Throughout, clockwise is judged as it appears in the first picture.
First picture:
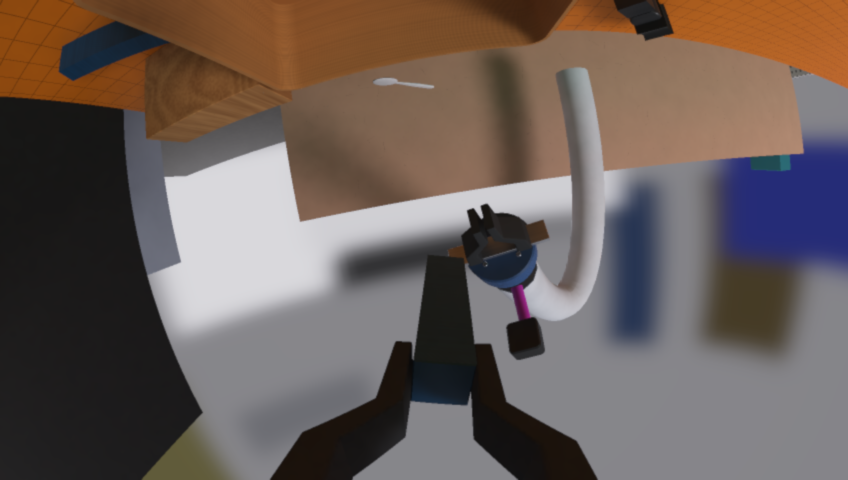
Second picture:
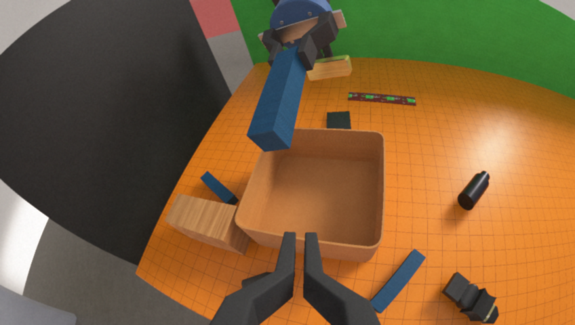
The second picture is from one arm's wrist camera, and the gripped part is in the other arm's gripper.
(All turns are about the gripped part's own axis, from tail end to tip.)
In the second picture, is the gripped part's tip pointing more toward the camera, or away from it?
toward

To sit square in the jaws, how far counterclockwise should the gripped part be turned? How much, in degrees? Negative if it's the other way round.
4
